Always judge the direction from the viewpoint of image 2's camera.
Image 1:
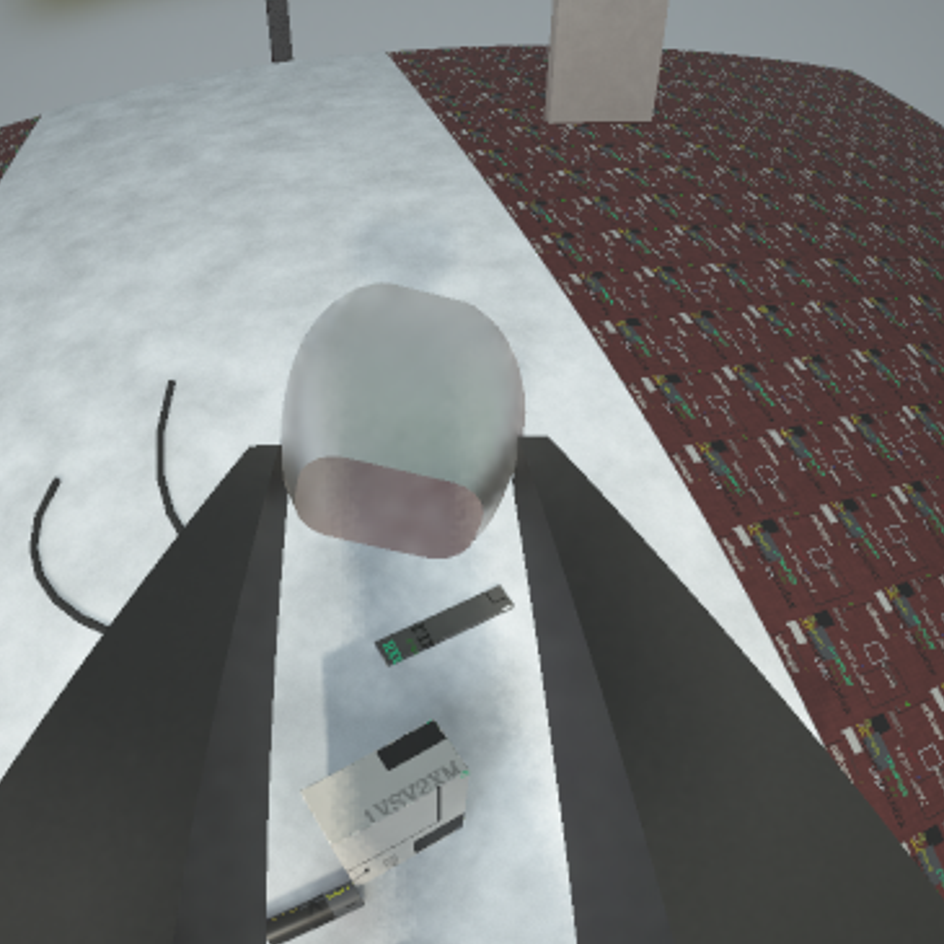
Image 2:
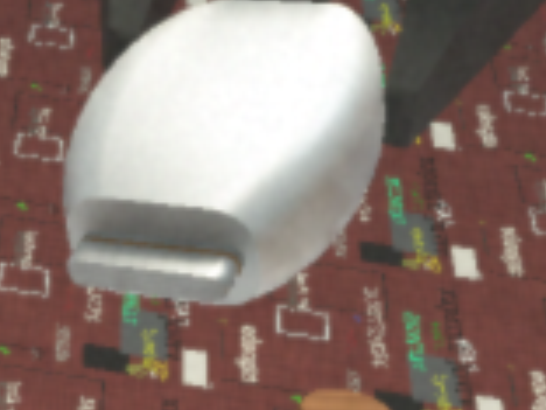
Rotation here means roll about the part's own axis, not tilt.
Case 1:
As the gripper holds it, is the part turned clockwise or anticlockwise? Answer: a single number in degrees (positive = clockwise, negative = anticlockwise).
-14
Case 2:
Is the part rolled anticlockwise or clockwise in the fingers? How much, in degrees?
14° anticlockwise
